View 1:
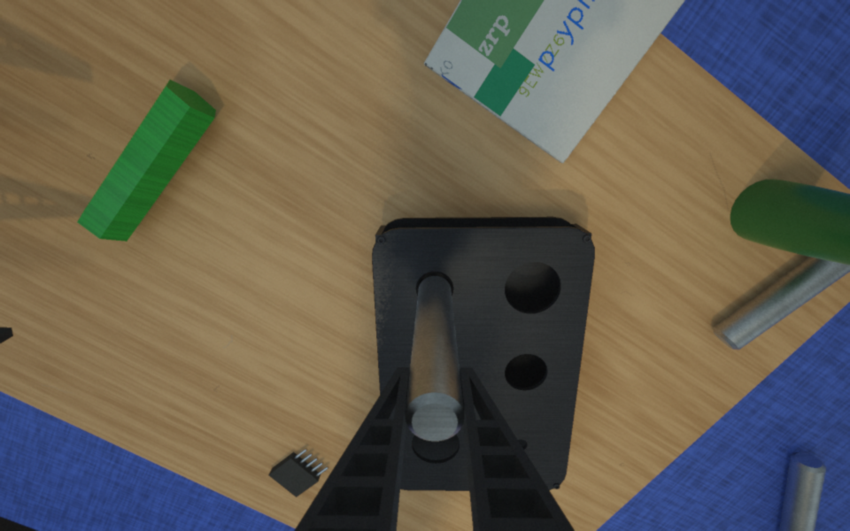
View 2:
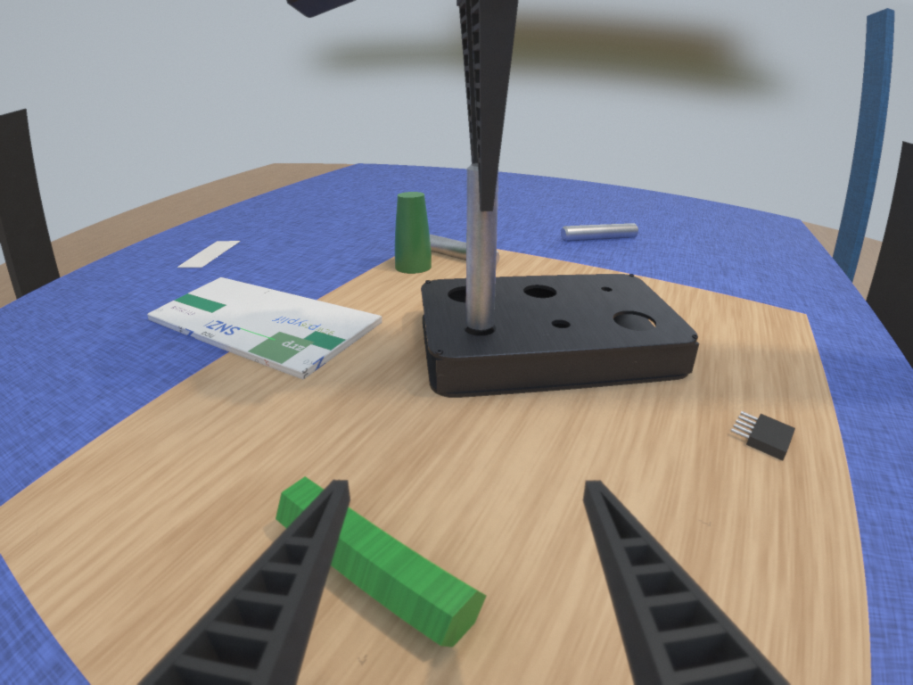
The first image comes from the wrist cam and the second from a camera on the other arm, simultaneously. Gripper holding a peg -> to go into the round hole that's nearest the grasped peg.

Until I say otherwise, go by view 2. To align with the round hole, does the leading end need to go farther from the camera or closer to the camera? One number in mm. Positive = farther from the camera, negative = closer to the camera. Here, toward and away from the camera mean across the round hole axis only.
0.0

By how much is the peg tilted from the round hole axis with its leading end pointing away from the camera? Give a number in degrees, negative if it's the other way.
0
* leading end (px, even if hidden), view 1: (434, 289)
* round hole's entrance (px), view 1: (434, 288)
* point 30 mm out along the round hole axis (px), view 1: (434, 315)
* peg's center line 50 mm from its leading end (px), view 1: (434, 339)
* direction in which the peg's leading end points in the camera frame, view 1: [0.02, -0.31, 0.95]
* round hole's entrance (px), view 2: (479, 328)
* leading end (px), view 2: (479, 326)
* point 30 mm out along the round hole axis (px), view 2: (480, 281)
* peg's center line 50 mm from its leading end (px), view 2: (481, 245)
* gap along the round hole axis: 1.2 mm
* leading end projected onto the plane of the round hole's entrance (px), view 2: (479, 328)
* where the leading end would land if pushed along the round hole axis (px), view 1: (434, 288)
